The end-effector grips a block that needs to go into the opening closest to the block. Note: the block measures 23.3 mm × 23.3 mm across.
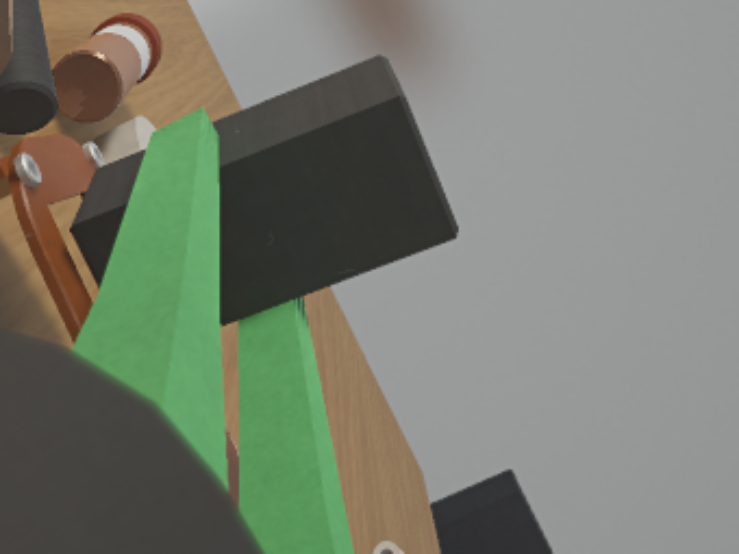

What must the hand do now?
Swing the block's back end 4.3° toward the top of the picture, pivoting on its tip. Roll it 17.3° clockwise, as seen from its back end. Shift the block 0.002 m further from the camera. Then guide it straight in.
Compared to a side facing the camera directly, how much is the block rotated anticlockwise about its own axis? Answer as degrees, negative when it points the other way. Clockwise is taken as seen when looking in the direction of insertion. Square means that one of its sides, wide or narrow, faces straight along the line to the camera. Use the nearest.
+20.9
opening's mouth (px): (102, 264)
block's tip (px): (111, 260)
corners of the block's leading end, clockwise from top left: (92, 177), (146, 285), (131, 352), (69, 230)
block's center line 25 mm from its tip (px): (256, 203)
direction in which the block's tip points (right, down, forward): [-0.92, 0.37, 0.12]
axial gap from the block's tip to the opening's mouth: 0.002 m
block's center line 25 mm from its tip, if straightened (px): (252, 192)
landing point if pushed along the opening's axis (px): (98, 266)
